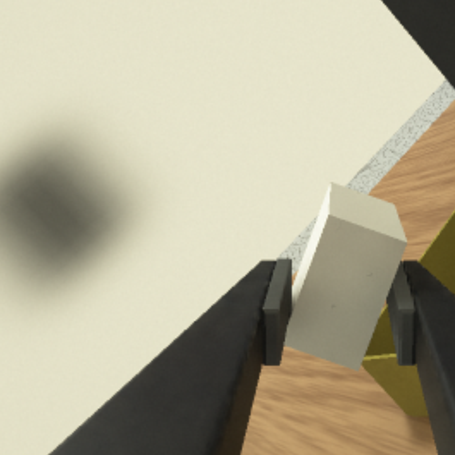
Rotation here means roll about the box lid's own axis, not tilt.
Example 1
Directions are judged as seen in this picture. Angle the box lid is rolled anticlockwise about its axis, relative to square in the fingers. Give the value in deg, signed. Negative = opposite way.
-20
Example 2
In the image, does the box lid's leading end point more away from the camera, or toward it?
away
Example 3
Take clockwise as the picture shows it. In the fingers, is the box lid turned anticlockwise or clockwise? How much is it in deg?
20° clockwise
